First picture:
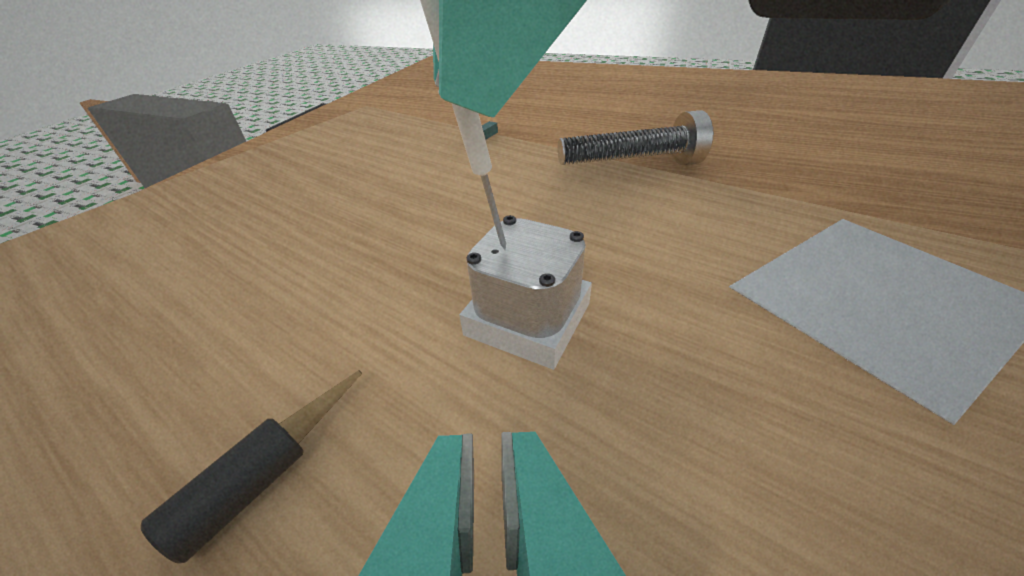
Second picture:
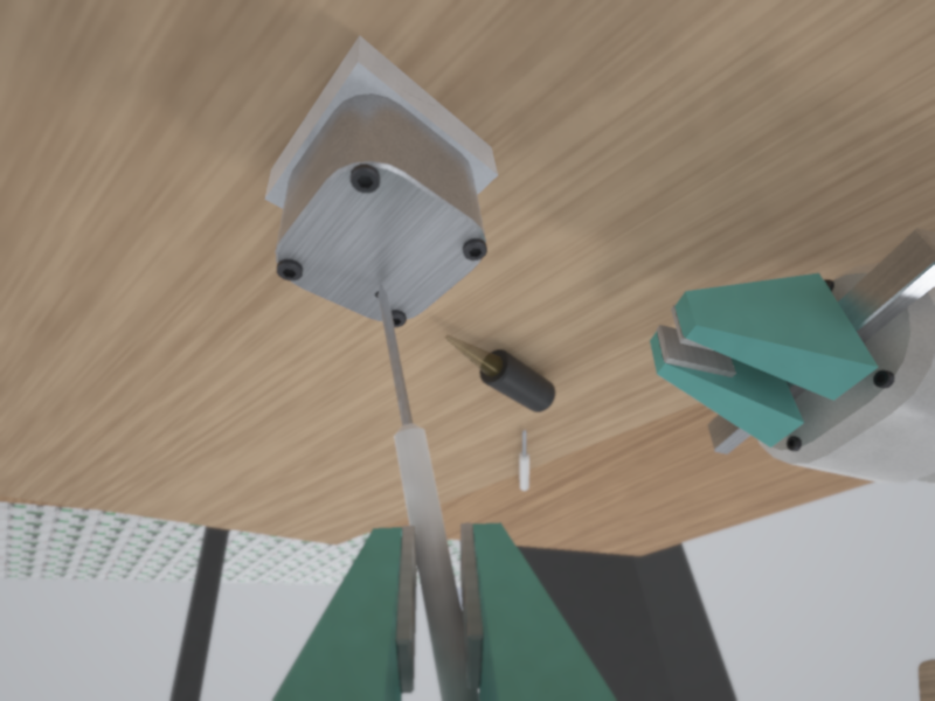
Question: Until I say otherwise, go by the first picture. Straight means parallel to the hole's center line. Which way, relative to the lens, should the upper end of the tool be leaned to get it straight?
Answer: Away from the lens

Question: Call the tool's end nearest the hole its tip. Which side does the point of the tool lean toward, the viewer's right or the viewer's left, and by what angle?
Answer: The viewer's right, 9°

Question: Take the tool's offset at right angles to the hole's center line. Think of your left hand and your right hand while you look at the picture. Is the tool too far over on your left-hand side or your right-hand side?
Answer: It's too far over on the right-hand side.

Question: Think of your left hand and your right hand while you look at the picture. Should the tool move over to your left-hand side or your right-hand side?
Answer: It should move over to the left-hand side.
